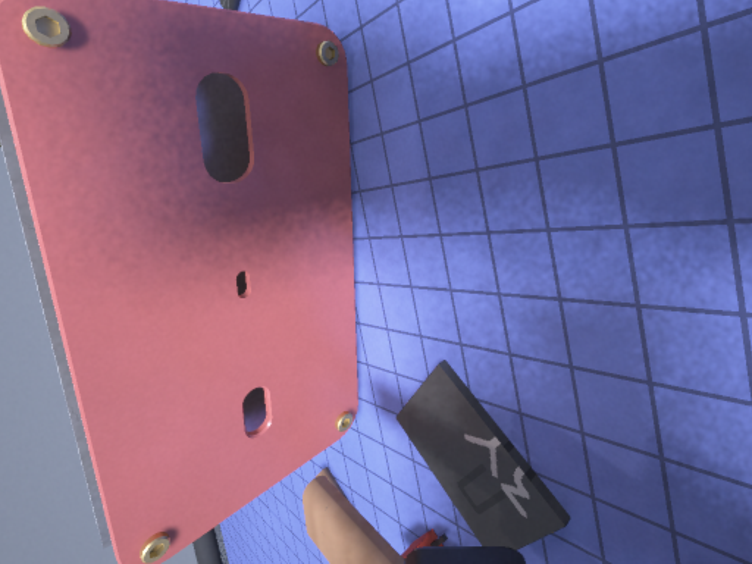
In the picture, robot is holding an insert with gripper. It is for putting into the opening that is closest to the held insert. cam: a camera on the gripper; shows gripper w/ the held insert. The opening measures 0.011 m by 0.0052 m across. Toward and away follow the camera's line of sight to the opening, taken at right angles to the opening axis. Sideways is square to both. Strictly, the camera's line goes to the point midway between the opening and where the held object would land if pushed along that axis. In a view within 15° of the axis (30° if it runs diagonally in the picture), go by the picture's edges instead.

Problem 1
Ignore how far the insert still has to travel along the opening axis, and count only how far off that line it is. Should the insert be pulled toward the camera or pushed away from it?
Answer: pulled
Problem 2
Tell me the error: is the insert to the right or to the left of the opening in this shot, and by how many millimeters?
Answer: To the left, 2.4 millimeters
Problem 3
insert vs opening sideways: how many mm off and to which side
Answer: 2.4 mm, left
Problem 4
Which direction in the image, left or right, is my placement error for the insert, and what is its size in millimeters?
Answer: Left, 2.4 mm
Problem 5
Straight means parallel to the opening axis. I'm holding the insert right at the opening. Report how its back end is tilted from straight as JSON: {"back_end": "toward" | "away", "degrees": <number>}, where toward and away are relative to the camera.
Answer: {"back_end": "toward", "degrees": 7}
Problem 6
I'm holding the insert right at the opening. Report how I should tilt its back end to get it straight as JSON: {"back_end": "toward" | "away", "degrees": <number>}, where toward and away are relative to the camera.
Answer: {"back_end": "away", "degrees": 7}
